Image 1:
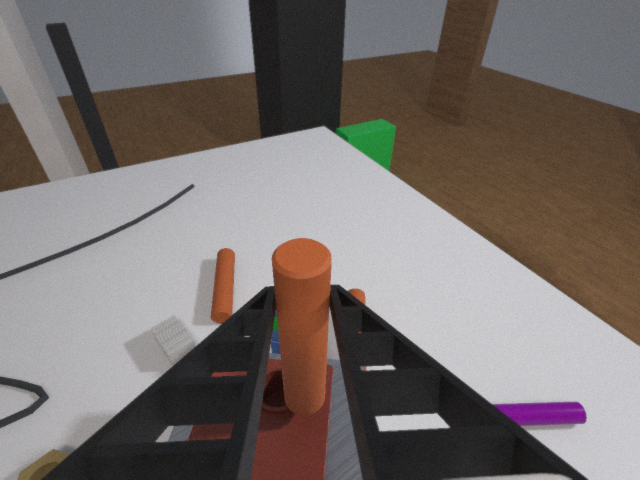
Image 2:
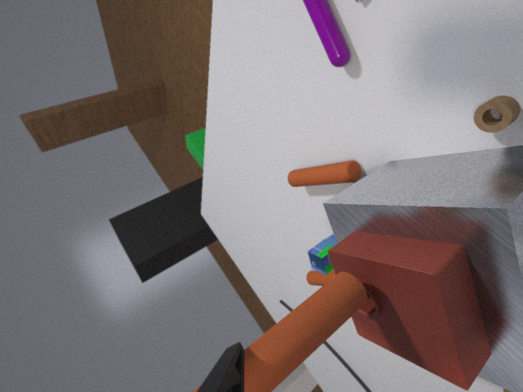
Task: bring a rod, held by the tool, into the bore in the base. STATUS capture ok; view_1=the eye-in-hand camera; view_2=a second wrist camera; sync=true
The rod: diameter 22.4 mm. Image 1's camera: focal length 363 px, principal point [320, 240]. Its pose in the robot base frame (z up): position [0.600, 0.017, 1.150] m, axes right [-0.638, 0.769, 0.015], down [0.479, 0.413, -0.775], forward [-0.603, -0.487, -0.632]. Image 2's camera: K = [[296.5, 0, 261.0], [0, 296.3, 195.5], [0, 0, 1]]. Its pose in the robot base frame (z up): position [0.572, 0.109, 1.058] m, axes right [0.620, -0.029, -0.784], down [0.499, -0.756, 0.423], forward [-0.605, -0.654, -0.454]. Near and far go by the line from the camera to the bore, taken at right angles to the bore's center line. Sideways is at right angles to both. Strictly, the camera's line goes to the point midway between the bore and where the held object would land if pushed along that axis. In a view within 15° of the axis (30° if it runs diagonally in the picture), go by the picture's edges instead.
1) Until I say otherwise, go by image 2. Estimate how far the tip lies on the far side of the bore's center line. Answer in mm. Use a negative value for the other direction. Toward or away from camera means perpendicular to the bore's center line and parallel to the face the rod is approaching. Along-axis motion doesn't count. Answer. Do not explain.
-16.8
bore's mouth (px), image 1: [277, 387]
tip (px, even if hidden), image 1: [304, 396]
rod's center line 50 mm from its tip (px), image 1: [303, 342]
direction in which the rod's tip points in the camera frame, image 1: [-0.02, 0.77, 0.63]
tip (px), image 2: [353, 286]
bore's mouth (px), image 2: [359, 299]
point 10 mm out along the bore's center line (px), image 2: [349, 308]
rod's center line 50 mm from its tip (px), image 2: [292, 339]
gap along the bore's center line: 7.2 mm
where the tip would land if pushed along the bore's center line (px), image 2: [360, 279]
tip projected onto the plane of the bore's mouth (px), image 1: [304, 402]
